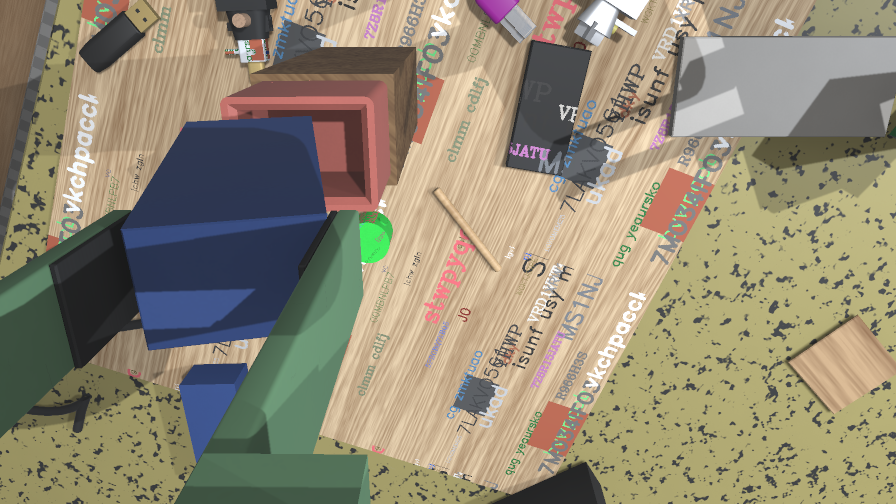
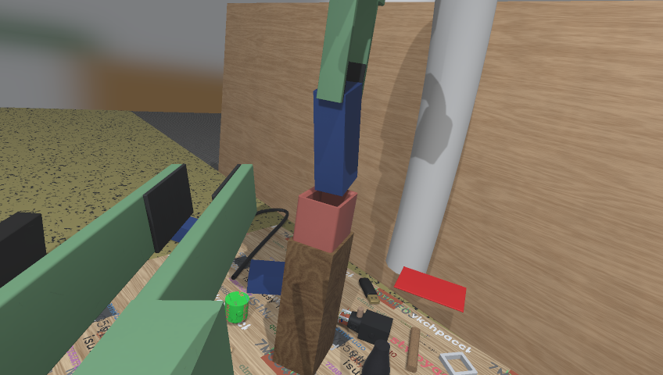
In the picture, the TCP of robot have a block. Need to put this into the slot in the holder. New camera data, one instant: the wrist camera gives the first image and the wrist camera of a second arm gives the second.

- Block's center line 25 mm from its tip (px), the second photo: (337, 156)
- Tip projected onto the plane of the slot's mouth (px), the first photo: (261, 154)
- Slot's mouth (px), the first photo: (301, 156)
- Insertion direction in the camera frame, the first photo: [0.02, -0.37, 0.93]
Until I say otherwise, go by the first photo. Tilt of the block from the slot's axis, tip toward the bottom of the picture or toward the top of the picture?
Up
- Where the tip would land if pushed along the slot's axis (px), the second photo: (335, 190)
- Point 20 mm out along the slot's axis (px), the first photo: (284, 173)
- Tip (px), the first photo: (255, 159)
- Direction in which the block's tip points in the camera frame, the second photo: [-0.01, 0.86, 0.51]
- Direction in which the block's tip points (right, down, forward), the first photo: [-0.22, -0.40, 0.89]
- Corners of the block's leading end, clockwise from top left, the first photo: (186, 121), (311, 115), (318, 194), (200, 202)
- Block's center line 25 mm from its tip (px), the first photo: (251, 186)
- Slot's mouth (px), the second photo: (329, 194)
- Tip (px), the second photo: (336, 183)
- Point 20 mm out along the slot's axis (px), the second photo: (333, 171)
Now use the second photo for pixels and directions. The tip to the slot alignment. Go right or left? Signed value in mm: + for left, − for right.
4
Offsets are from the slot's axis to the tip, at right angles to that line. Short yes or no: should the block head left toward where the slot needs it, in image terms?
Yes
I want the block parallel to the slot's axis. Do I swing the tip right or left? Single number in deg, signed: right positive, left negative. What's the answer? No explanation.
-7.1
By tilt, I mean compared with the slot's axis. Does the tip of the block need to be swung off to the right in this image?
No.
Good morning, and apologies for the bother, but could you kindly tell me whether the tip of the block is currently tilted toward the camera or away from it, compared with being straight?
Away
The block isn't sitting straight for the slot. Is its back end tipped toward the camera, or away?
Toward
